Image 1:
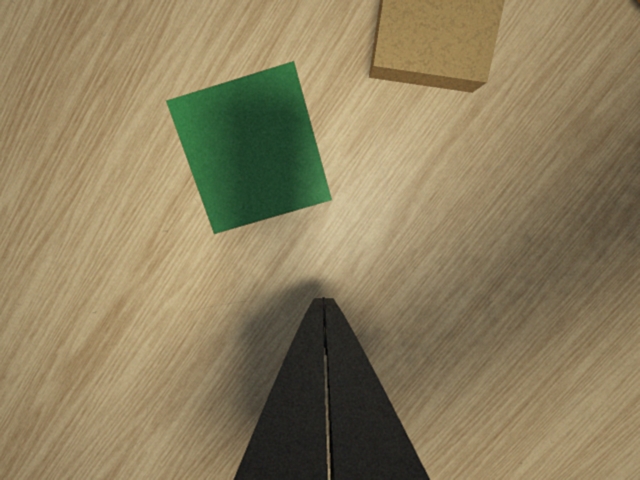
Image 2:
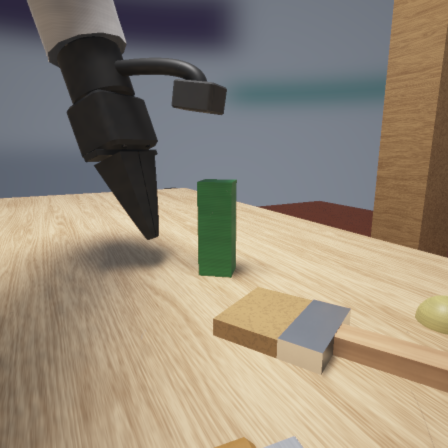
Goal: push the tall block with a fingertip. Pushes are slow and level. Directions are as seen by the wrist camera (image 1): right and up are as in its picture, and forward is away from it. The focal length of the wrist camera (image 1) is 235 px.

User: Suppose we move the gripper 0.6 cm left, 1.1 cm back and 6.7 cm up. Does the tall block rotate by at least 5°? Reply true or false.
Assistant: true
